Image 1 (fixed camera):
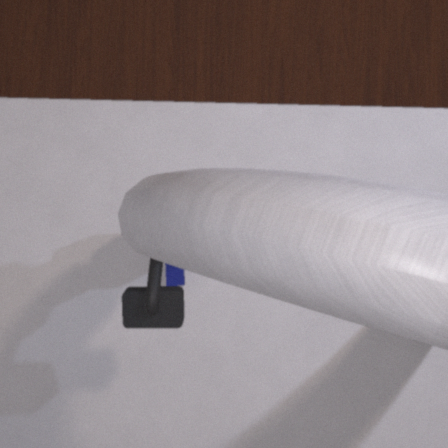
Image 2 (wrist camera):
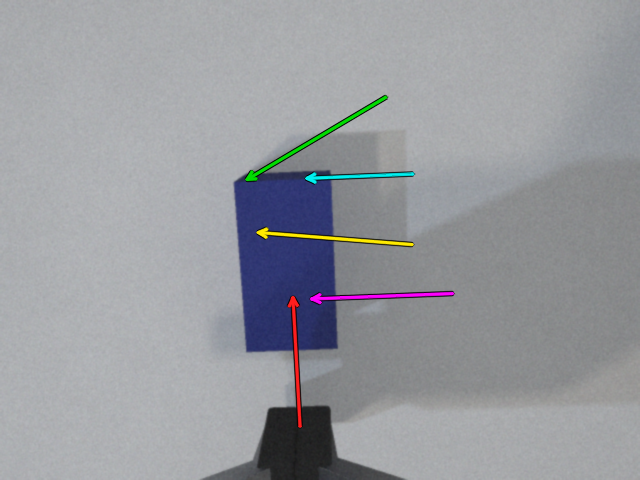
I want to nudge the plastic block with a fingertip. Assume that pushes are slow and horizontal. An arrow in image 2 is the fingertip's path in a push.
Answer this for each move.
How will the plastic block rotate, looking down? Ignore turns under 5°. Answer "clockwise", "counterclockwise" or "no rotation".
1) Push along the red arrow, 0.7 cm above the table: no rotation
